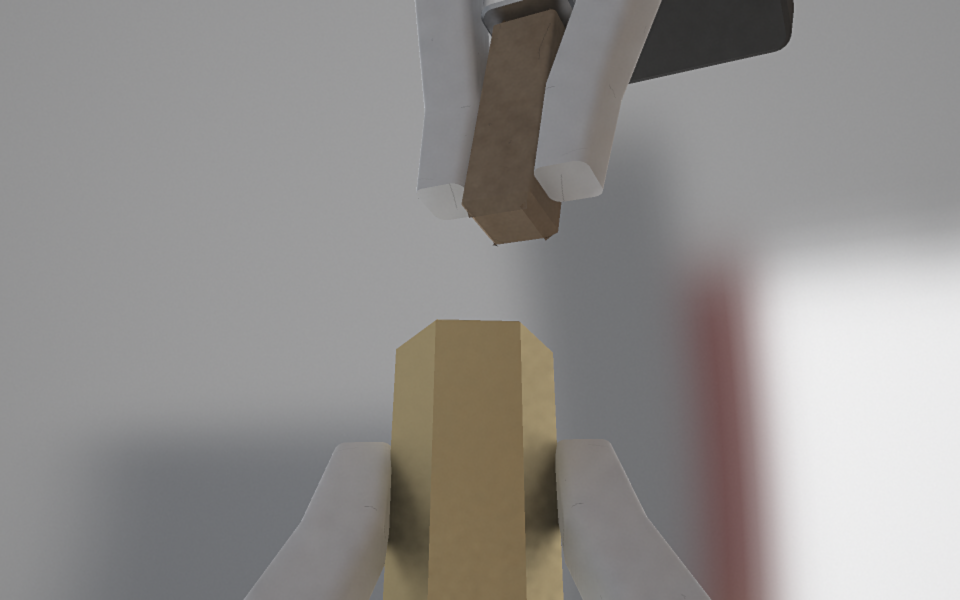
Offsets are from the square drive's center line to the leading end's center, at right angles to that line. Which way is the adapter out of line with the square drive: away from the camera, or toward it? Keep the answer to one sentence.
It is out of line away from the camera.
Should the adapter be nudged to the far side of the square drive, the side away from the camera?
No
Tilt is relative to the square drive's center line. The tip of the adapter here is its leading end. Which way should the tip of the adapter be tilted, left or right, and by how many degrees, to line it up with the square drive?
Right, 8 degrees
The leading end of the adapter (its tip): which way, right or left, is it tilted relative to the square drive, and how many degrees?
Left, 8°
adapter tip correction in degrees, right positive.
8
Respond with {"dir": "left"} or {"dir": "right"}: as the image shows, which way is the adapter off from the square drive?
{"dir": "left"}
